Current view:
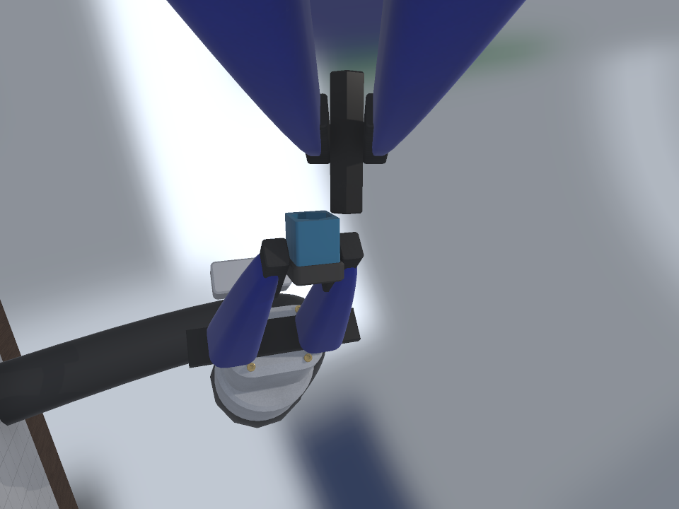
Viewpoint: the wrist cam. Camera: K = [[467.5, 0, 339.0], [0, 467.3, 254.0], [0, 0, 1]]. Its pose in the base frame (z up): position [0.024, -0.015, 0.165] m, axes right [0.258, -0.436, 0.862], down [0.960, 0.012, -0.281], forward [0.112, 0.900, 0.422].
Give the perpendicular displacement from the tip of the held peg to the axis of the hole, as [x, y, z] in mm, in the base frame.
[-2.7, 1.9, -13.6]
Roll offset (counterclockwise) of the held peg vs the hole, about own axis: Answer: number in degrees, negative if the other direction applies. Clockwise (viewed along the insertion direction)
-20
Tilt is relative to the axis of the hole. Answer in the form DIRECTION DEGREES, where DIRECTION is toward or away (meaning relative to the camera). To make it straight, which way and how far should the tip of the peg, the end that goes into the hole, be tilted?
away 3
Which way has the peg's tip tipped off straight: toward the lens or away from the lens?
Toward the lens, by 3°.
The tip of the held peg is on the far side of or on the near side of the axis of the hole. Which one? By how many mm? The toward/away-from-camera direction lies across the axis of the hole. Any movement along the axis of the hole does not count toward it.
far side, 4.1 mm
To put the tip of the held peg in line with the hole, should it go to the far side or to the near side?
near side
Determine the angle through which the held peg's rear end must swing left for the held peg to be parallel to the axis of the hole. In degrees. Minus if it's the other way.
1
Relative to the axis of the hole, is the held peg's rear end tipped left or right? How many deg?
right, 1°
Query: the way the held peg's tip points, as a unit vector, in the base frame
[0.96, 0.21, -0.18]
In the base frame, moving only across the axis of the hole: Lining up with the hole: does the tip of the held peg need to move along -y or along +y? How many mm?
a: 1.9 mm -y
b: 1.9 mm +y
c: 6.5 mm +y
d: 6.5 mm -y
b
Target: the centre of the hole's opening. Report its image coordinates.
[311, 215]
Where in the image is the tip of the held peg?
[346, 212]
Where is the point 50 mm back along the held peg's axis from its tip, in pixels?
[347, 76]
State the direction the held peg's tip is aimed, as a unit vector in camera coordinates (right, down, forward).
[0.00, 0.98, 0.22]
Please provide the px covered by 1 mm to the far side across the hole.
0.5
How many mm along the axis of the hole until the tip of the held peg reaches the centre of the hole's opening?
0.5 mm
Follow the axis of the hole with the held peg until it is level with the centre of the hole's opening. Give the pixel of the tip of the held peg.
[346, 213]
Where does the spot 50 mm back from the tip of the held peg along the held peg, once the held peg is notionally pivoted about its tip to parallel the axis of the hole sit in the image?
[346, 75]
